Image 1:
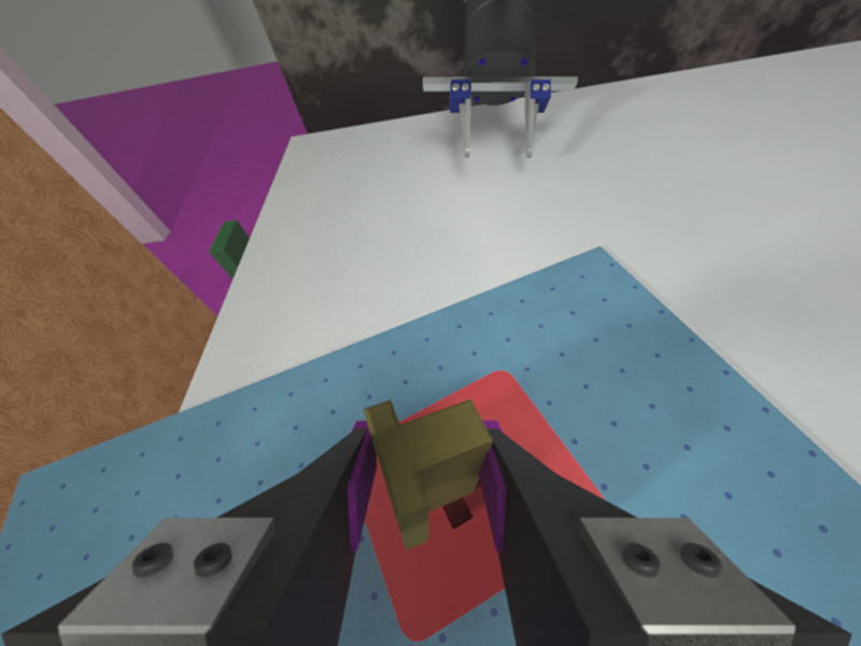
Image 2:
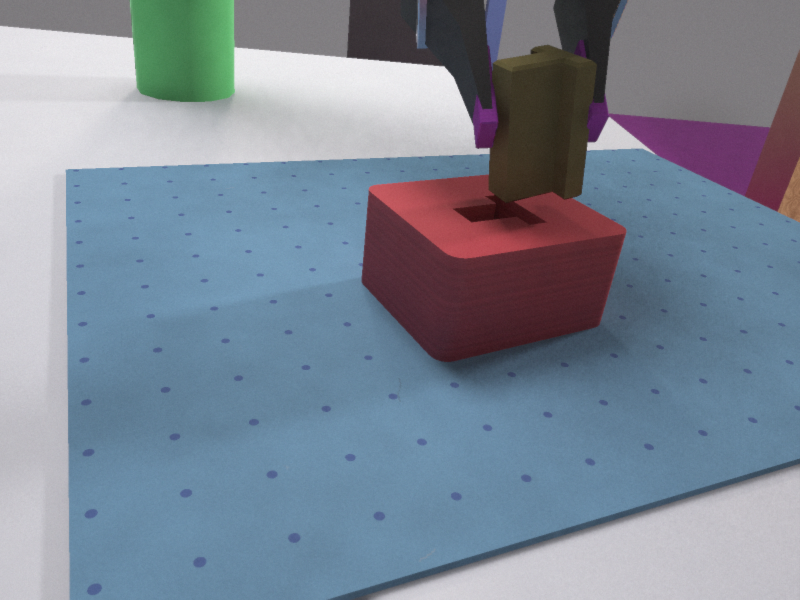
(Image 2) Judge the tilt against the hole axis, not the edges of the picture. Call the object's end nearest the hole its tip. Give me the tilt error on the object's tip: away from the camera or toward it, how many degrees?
Away from the camera, 6°

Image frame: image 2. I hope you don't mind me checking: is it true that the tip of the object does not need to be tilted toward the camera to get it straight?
No

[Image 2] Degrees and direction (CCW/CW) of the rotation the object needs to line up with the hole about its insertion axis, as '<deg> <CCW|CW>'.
4 CCW

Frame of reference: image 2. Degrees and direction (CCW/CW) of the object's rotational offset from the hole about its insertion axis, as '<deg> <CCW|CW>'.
4 CW

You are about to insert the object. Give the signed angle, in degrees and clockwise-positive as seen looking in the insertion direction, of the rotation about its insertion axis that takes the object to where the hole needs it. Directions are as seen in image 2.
-4°

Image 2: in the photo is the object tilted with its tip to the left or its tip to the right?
right

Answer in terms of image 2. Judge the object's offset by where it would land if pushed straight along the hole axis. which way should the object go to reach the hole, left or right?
left

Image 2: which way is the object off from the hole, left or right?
right

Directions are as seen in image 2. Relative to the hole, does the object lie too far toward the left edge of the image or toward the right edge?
It lies too far toward the right edge.

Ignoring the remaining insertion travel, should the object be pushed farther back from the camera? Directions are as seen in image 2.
No.

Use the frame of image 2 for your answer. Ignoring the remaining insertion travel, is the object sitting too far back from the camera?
Yes.
